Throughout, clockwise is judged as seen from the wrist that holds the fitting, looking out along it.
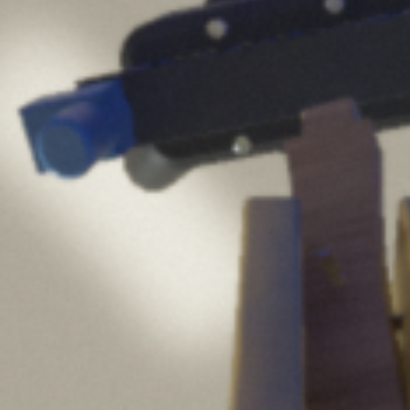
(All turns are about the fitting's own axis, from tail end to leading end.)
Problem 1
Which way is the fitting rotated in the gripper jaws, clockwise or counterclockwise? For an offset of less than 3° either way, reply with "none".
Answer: counterclockwise
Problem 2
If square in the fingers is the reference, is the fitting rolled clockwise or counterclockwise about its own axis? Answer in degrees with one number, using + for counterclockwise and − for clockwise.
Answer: +19
